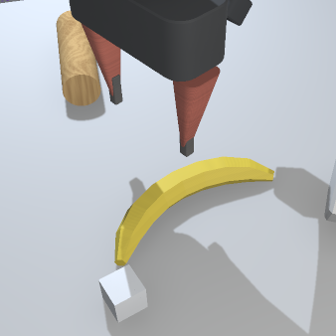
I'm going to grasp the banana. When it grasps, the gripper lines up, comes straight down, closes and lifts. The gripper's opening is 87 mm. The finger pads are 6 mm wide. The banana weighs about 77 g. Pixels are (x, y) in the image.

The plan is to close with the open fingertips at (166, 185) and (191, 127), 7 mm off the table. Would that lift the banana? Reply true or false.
false
